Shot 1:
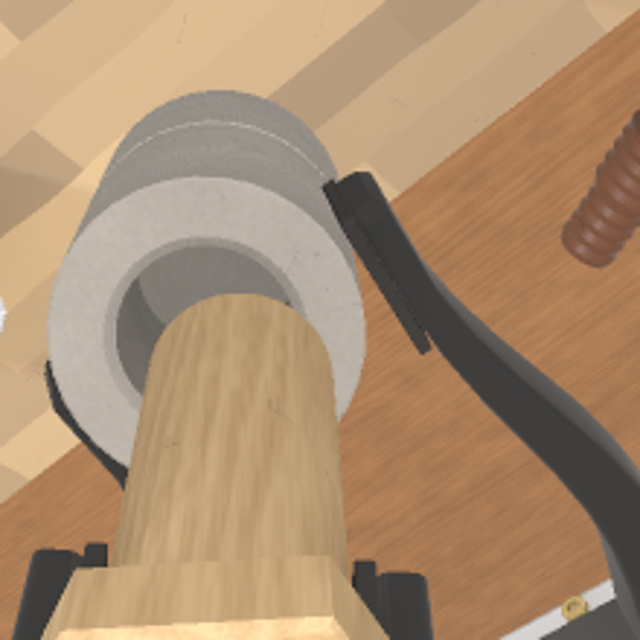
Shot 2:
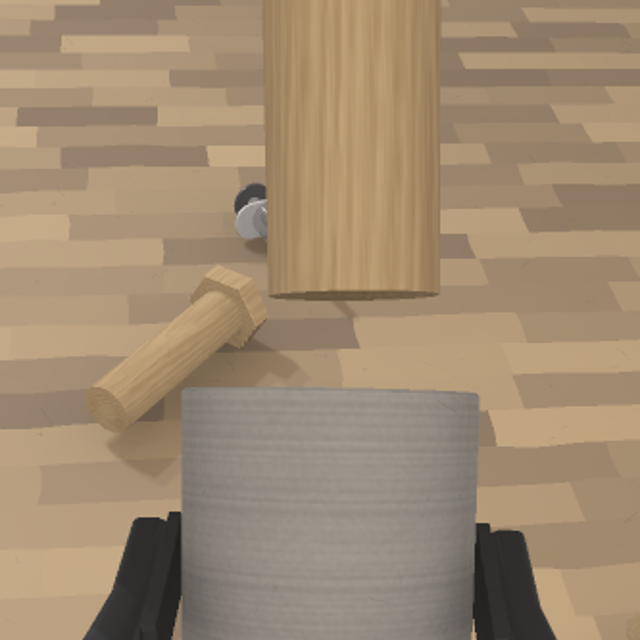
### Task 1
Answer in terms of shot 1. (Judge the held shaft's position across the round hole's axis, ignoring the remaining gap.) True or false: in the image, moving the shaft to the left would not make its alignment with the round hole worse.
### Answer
True
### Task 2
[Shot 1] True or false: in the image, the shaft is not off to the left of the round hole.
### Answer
True
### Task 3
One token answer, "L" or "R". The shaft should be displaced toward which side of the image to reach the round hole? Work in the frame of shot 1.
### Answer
L
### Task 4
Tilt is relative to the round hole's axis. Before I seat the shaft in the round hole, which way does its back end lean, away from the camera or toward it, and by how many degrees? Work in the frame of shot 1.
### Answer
Away from the camera, by 3 degrees.
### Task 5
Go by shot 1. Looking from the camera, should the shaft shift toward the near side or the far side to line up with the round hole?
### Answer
Near side
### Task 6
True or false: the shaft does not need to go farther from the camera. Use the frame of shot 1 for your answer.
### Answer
True
